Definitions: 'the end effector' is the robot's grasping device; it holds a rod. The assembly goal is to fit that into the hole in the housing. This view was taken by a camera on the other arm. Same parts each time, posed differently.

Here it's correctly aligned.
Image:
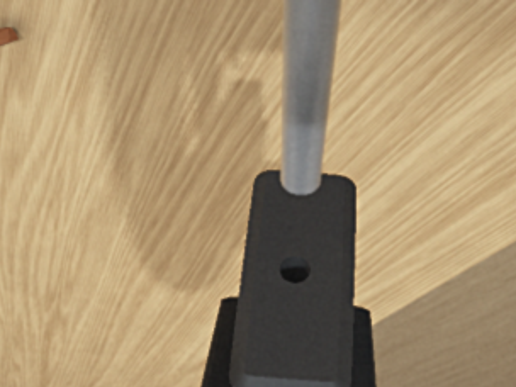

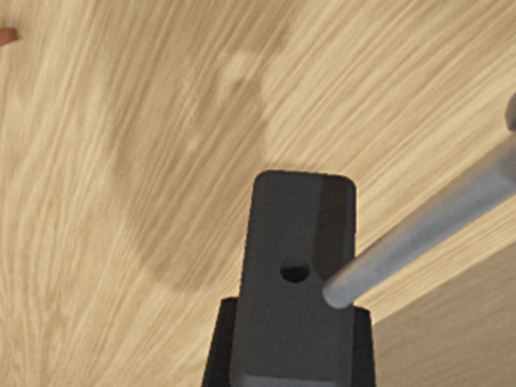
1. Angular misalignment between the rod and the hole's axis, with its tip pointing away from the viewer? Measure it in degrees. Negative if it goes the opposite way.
1

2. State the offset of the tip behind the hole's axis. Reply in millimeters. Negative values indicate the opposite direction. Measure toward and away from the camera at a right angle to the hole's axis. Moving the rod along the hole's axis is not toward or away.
-5.6

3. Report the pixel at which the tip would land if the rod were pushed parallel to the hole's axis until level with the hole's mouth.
(332, 307)

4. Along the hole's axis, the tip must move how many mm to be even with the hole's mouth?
4.6 mm

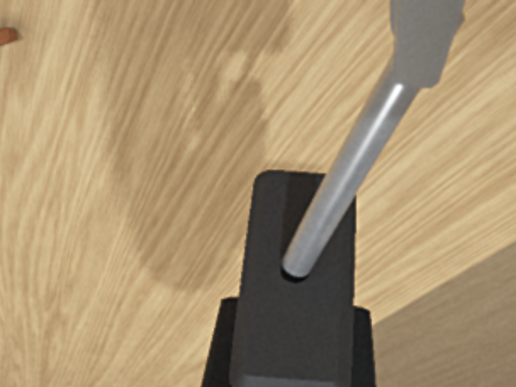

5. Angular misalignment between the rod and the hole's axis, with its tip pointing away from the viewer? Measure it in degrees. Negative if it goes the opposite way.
-13

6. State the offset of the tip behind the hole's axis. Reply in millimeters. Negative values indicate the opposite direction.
0.0

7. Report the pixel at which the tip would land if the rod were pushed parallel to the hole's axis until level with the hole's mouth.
(294, 269)

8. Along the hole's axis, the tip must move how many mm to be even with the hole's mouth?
0.8 mm

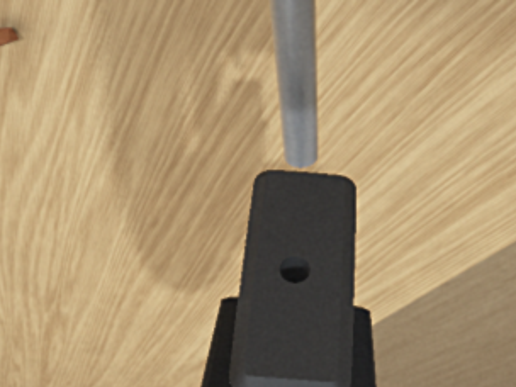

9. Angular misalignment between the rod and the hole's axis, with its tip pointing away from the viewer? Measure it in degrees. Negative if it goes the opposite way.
-4

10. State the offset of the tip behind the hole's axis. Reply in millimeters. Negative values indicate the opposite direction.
8.1

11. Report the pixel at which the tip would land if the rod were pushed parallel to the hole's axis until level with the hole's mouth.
(297, 226)

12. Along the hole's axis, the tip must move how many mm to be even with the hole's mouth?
17.3 mm
